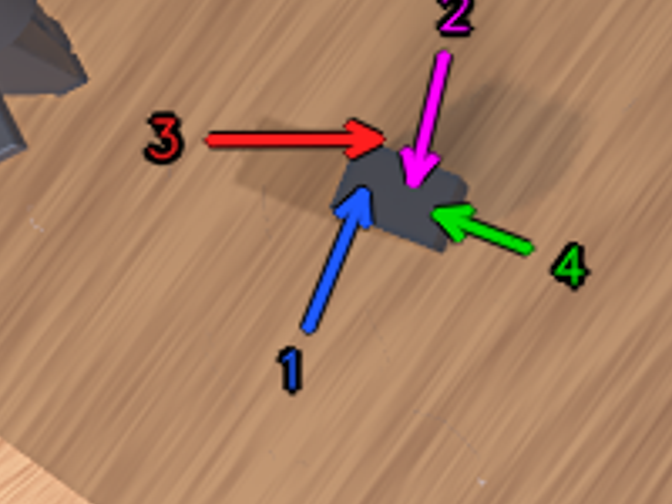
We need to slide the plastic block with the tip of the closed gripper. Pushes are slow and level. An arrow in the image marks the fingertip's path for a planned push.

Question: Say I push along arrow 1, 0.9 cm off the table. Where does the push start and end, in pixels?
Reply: From (308, 327) to (363, 193)

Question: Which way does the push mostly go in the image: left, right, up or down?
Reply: up

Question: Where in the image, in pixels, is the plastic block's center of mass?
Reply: (402, 197)

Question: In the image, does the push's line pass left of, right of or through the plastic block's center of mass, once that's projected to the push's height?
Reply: Left of it

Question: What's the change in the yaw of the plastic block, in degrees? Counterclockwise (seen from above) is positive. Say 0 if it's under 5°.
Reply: -41
